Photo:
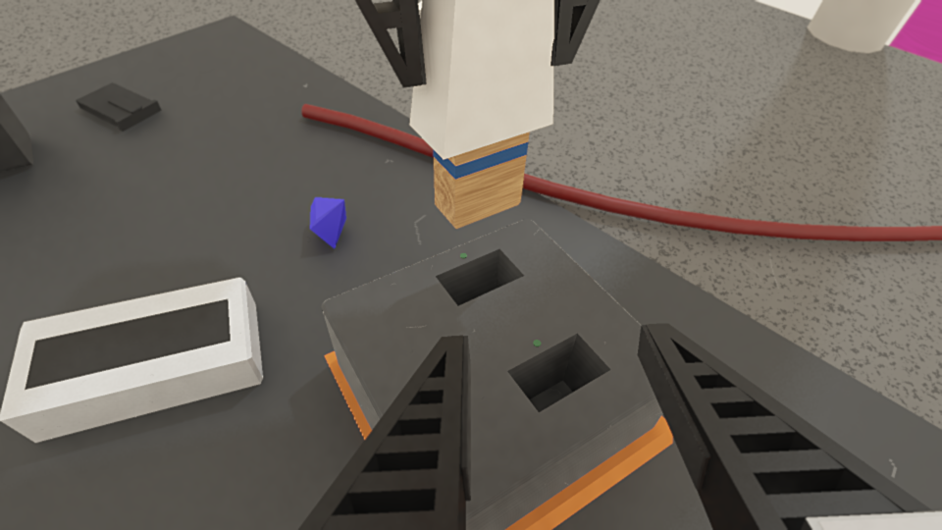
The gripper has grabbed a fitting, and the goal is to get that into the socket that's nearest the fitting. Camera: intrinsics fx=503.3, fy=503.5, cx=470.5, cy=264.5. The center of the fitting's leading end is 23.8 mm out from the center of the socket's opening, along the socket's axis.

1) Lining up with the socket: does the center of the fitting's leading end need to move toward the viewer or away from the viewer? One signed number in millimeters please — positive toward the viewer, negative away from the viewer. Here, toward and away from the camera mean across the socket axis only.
+3
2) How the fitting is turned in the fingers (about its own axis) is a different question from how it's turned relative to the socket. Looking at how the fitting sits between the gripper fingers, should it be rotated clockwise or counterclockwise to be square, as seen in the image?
Clockwise
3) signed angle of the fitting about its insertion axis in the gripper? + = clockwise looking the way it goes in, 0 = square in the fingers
-16°
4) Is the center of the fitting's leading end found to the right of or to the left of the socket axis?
left
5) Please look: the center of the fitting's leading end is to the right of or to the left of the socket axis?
left
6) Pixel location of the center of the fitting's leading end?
(477,206)
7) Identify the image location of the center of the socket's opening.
(480,275)
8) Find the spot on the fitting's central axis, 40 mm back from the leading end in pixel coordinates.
(485,53)
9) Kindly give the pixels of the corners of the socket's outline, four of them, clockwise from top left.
(435,276), (499,248), (524,275), (458,306)
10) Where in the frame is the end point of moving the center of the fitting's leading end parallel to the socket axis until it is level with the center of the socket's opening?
(474,268)
